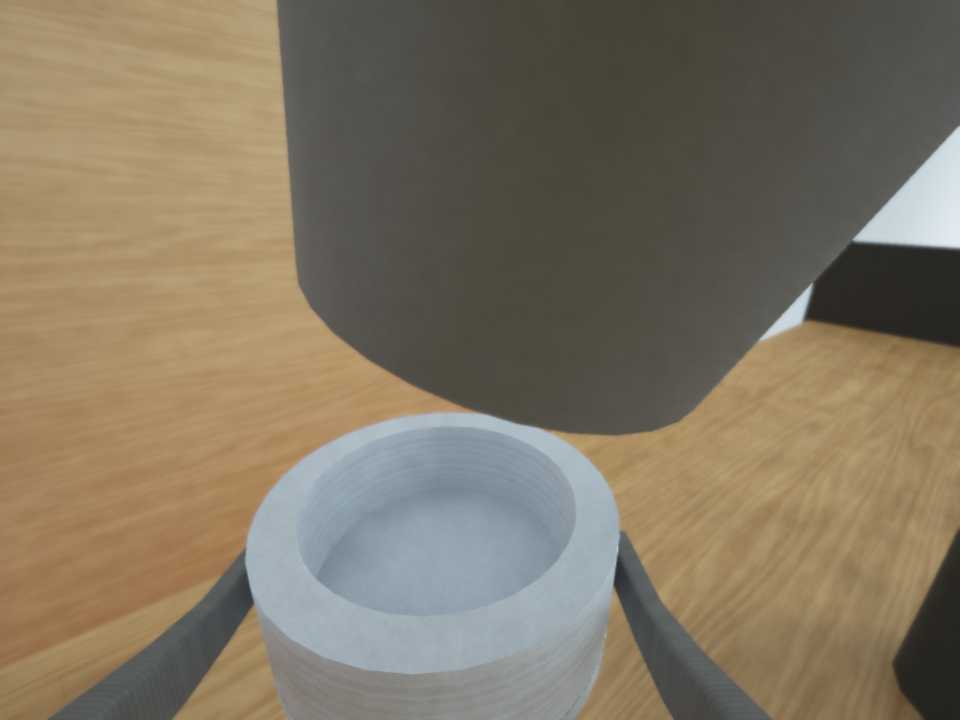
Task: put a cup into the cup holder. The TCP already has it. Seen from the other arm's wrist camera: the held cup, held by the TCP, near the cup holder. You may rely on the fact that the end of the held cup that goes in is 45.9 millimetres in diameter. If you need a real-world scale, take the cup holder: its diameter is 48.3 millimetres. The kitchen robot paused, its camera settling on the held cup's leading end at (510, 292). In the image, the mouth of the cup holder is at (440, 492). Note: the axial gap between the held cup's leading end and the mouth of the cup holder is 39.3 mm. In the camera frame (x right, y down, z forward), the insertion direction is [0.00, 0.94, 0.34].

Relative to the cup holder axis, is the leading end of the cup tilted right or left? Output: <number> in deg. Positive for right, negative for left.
-16
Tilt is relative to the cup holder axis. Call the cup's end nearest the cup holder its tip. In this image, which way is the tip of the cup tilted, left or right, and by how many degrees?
Left, 16 degrees
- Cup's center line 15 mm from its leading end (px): (558, 156)
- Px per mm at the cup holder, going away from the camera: 3.6
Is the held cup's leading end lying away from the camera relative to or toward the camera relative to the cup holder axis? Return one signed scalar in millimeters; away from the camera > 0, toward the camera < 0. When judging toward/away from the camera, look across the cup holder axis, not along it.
-14.5
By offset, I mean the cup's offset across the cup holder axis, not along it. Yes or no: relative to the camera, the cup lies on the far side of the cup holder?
No
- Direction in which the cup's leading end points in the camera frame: [-0.28, 0.81, 0.52]
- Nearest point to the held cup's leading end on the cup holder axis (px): (430, 273)
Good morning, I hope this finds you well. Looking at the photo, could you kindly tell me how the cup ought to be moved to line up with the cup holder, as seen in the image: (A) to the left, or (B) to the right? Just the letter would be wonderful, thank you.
A
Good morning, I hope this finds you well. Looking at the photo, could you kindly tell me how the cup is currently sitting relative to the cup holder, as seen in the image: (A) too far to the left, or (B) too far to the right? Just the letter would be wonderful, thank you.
B
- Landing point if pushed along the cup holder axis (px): (504, 553)
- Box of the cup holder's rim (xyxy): [295, 426, 576, 614]
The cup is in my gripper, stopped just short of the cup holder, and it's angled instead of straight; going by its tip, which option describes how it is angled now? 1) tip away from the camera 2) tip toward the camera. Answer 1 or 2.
1
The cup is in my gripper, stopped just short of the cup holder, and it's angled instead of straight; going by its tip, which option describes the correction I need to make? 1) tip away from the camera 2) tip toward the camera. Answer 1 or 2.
2
